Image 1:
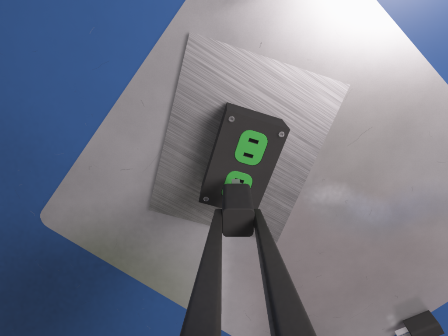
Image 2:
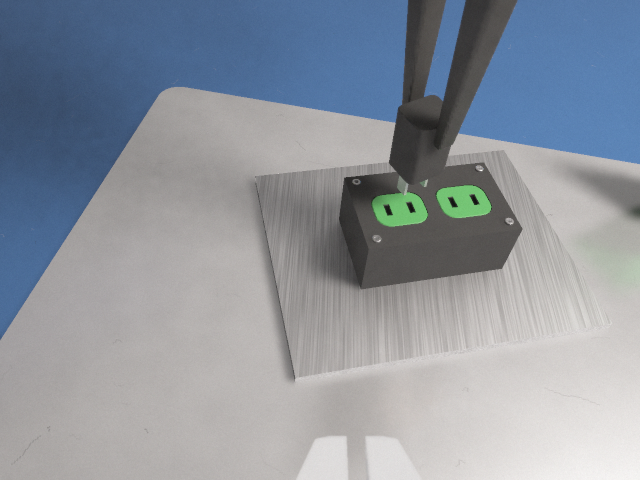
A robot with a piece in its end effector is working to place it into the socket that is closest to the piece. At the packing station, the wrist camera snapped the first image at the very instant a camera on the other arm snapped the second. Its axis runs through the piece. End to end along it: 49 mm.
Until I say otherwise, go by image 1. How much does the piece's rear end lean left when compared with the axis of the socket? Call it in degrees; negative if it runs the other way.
0
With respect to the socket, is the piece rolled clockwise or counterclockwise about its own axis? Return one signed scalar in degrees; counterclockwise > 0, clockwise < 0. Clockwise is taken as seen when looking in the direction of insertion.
17
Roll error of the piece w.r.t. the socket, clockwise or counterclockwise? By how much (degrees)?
counterclockwise, 17°
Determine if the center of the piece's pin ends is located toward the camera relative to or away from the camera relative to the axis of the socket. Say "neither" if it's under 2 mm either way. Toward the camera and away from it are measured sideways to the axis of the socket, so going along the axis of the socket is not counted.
toward
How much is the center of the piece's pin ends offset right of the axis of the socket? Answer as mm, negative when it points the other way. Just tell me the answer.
-1.1
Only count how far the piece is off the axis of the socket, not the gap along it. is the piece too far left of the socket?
yes
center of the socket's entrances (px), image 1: (236,187)
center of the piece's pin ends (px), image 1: (235,186)
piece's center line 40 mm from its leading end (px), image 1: (237,215)
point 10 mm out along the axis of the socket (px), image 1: (237,192)
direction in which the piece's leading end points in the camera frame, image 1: [0.00, -0.43, 0.90]
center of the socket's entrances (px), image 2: (399,208)
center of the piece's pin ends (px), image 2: (411,187)
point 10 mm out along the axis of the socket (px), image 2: (402,195)
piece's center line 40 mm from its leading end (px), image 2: (424,127)
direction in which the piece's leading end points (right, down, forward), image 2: [-0.03, 0.62, 0.78]
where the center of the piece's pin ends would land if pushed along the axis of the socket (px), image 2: (407,202)
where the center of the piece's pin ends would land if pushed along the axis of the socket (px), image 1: (234,180)
